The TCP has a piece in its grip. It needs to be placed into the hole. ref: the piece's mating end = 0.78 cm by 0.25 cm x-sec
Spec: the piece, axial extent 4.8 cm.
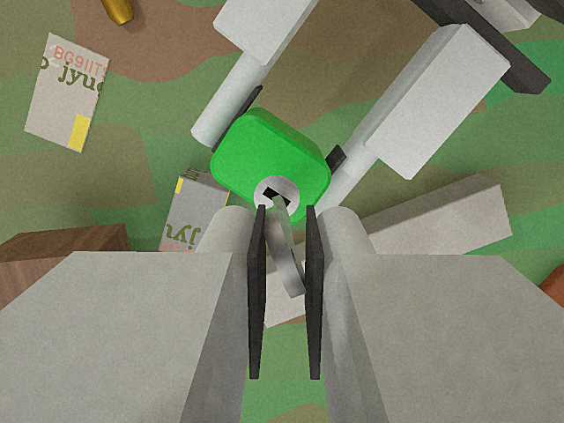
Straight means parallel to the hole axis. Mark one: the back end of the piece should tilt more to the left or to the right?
left

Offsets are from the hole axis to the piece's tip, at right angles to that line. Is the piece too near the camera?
No

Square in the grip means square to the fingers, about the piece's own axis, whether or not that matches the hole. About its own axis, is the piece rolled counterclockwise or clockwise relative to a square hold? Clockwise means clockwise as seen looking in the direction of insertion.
counterclockwise

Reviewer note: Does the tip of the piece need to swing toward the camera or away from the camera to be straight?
The tip needs to swing 2° toward the camera.

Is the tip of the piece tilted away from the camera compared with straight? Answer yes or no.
yes

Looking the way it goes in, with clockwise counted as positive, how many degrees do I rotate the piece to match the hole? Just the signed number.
-35

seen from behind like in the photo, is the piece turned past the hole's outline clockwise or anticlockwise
clockwise

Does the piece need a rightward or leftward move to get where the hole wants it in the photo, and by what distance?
Leftward, 1.2 mm

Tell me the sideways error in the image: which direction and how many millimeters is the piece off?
Right, 1.2 mm
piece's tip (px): (280, 203)
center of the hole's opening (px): (276, 197)
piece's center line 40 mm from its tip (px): (285, 252)
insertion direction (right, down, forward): [0.01, -0.29, 0.96]
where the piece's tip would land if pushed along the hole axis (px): (280, 200)
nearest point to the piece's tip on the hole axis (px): (276, 200)
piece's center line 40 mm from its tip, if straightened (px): (278, 257)
